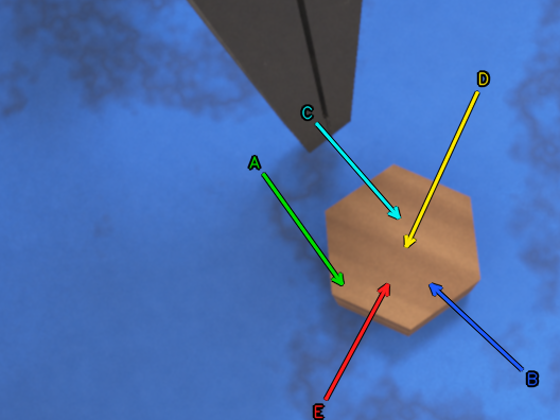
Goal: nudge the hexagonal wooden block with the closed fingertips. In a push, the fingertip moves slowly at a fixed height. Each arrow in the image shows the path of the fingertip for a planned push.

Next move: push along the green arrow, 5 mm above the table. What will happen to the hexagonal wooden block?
It slides, and turns counterclockwise by about 30° (seen from above).
